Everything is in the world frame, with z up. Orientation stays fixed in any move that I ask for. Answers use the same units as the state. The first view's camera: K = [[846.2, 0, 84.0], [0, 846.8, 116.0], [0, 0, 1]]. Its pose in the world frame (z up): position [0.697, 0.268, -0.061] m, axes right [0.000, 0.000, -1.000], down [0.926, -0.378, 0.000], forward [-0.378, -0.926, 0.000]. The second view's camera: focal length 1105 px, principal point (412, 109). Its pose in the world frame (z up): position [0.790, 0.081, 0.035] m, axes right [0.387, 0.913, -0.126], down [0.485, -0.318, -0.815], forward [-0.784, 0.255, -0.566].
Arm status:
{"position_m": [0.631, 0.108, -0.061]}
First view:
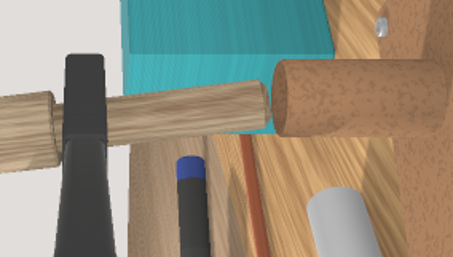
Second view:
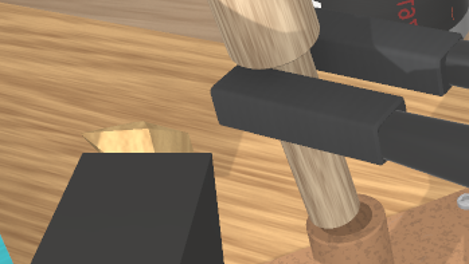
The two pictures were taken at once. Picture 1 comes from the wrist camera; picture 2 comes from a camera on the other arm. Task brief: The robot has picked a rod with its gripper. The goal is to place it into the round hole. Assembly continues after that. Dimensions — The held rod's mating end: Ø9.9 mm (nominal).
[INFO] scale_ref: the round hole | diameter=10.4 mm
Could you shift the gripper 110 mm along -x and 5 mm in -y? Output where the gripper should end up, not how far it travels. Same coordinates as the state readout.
[0.521, 0.103, -0.061]
